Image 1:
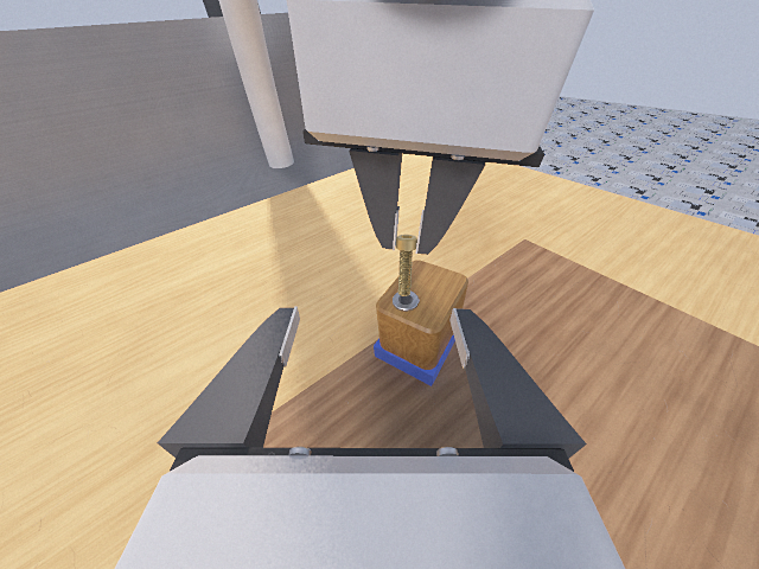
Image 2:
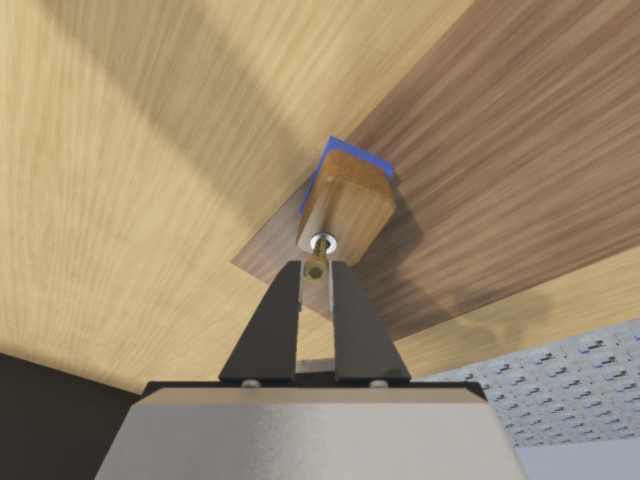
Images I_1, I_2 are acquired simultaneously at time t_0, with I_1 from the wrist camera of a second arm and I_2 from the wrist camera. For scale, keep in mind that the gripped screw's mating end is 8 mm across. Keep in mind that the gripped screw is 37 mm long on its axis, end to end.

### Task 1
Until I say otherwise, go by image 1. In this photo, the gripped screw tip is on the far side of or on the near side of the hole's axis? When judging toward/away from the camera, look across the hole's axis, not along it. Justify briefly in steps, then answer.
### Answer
Image 1: tip at (404, 293), hole at (405, 299)
Image 2: tip at (321, 243), hole at (323, 244)
Let g be the gap along the axis, d the offset away from image 1's camera, and s the offset to the right in image 1
s ≈ -0.9 mm
In image 1 it looks 3.7 mm out along the axis: 0.68 g + 0.73 d = 3.7
In image 2 it looks -0.4 mm out along the axis: 0.65 g - 0.74 d - 0.14 s = -0.4
Solving: g = 2.4 mm, d = 2.8 mm
So: far side
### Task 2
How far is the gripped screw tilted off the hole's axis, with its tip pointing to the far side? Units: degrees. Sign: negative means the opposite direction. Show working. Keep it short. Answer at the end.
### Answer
If it were straight, the gripped screw would be seen about 44° from end-on
It's seen about 62° from end-on
Its back end leans 62 - 44 = 18° to the far side, so its tip points to the near side
So: -18
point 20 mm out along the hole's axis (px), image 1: (405, 276)
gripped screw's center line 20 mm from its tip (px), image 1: (405, 264)
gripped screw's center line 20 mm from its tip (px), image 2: (318, 257)
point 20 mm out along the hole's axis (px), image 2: (321, 266)
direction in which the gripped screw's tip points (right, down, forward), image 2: [0.08, -0.36, 0.93]
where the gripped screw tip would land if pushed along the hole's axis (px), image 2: (321, 241)
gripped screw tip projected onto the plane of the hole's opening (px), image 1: (404, 296)
